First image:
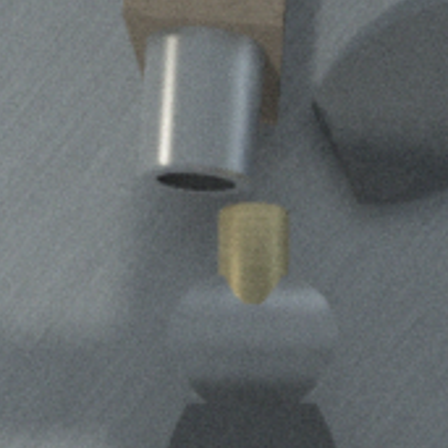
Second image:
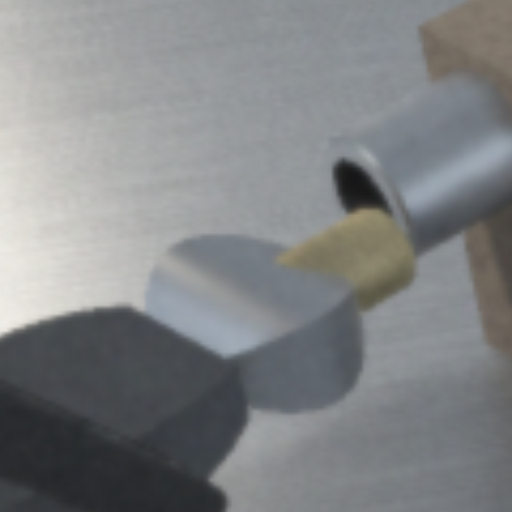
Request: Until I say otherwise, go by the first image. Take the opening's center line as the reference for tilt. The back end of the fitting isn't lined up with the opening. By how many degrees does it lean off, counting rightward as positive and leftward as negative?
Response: +4°

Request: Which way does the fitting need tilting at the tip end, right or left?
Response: Right

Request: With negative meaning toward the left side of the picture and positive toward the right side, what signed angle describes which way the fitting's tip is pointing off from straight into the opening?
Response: -4°

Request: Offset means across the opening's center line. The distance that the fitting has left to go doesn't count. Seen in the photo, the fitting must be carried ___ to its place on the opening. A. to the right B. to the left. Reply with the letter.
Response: B

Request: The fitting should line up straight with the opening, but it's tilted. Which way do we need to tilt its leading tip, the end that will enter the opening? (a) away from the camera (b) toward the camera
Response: b

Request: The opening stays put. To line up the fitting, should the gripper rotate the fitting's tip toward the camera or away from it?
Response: Rotate the tip 3° toward the camera.
